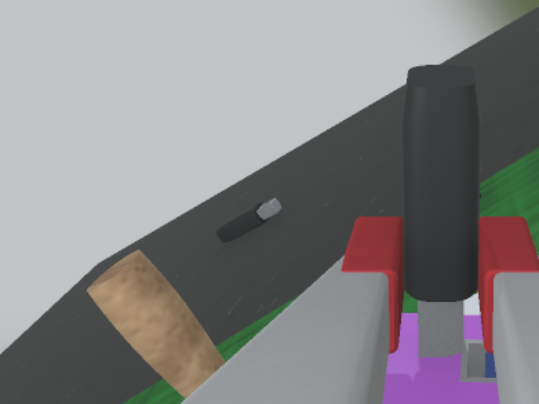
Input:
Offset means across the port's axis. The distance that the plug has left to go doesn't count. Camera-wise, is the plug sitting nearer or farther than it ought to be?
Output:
farther
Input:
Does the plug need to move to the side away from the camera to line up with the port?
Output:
No
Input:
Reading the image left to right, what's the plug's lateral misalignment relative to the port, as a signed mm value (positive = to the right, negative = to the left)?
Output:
-8 mm
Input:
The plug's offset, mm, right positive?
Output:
-8 mm
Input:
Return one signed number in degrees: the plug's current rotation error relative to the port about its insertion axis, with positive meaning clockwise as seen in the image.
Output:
-4
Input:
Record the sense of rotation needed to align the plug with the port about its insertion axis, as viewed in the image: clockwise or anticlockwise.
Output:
clockwise
